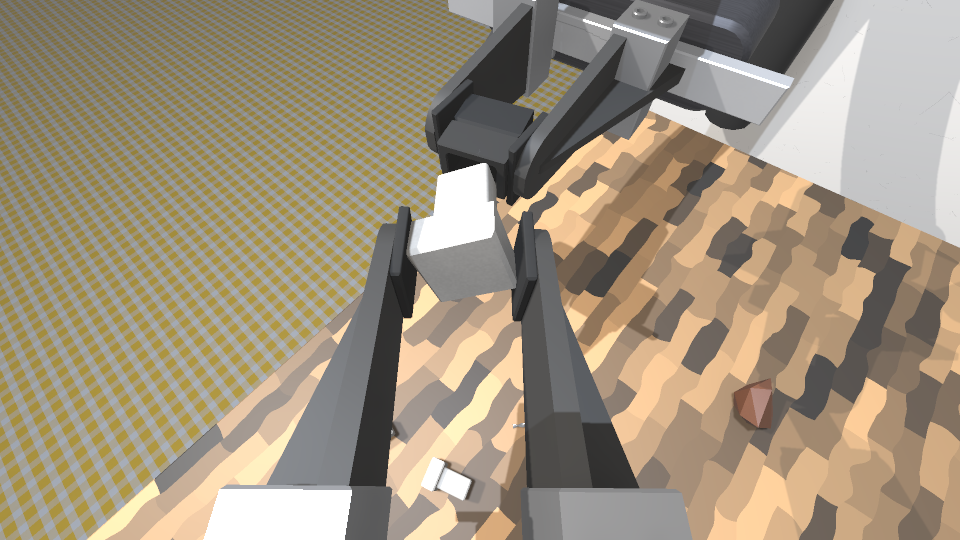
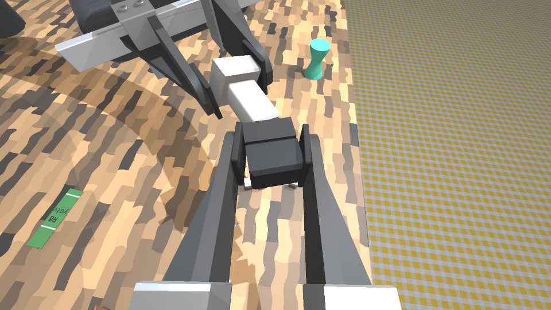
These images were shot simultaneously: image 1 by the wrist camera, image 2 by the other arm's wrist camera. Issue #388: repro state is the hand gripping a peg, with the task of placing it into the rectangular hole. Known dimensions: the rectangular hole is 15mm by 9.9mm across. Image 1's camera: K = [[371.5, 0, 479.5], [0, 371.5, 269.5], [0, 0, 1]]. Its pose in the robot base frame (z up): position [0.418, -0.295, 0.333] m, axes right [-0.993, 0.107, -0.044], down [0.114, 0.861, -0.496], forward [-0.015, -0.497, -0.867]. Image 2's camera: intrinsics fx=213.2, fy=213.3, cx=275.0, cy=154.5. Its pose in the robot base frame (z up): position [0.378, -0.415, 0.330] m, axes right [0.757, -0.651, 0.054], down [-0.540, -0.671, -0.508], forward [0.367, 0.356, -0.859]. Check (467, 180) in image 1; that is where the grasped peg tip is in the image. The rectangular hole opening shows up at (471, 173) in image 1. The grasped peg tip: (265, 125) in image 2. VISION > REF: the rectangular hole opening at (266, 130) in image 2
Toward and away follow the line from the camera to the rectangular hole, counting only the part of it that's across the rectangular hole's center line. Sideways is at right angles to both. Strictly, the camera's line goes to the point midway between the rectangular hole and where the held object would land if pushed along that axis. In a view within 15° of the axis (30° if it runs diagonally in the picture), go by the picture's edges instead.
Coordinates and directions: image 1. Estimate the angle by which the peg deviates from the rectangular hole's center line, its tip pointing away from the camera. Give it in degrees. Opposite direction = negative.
19

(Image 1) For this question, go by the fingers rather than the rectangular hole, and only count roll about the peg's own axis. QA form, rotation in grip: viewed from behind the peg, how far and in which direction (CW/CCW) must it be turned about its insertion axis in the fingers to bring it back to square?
21° CW

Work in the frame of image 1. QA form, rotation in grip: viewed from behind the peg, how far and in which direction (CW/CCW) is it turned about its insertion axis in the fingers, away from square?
21° CCW

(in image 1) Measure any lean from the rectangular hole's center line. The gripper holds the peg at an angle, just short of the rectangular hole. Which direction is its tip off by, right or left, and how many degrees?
Left, 17 degrees

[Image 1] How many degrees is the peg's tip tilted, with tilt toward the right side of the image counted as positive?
-17°

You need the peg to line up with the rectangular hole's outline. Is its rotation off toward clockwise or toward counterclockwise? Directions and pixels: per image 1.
It's off toward counterclockwise.

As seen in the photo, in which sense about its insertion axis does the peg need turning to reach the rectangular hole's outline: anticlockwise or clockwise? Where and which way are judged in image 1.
clockwise

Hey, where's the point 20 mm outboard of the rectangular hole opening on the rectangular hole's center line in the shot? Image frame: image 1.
(440, 226)

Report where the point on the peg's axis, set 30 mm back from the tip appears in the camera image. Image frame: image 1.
(464, 262)

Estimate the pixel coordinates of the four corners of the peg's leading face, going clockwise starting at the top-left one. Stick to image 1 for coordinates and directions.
(441, 175), (484, 163), (492, 184), (451, 195)

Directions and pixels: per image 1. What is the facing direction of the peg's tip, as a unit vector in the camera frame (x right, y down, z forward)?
[0.00, -0.78, 0.62]

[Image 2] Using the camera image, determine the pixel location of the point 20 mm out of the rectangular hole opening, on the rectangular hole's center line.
(259, 98)

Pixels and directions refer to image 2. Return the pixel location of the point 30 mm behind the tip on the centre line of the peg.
(231, 78)

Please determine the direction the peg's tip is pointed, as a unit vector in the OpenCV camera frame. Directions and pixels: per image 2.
[0.56, 0.79, -0.26]

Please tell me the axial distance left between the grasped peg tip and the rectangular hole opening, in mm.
3.0 mm

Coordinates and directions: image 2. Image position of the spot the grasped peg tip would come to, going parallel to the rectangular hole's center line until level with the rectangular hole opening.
(266, 130)

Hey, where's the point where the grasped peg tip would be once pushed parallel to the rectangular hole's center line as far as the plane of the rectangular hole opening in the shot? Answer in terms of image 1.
(471, 172)
